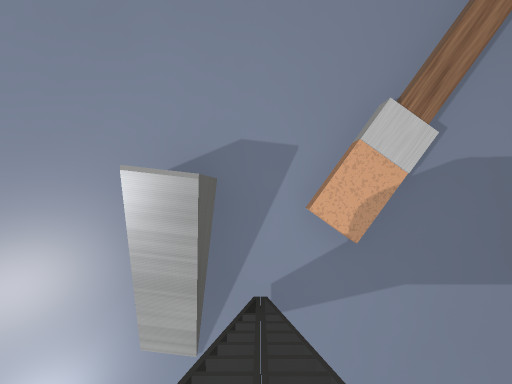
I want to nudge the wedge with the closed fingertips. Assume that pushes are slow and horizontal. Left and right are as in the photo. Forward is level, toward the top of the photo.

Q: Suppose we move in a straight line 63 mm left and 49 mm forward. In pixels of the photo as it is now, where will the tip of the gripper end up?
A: (141, 218)

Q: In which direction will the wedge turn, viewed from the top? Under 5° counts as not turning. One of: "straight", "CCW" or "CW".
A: CW

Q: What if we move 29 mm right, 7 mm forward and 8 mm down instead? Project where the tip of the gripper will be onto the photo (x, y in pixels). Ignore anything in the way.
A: (312, 292)
